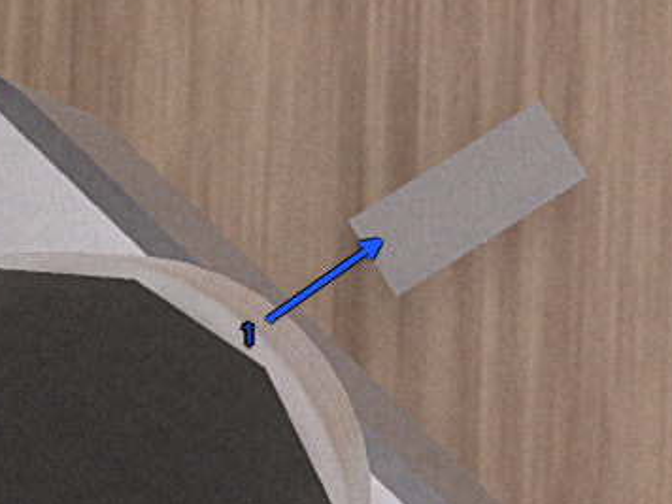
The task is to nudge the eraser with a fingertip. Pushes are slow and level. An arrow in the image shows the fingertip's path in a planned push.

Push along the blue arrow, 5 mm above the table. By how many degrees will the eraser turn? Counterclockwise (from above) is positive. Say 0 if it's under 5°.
0
